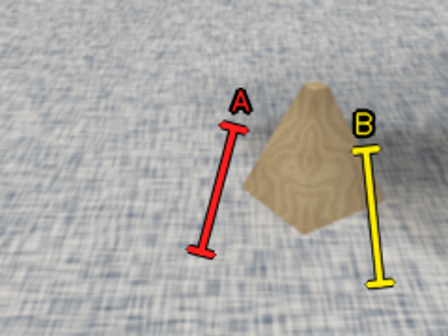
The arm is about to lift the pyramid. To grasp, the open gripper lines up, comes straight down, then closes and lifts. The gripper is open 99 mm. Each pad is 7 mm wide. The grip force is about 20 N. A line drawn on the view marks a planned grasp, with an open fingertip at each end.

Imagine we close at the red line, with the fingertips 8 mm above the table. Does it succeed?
No
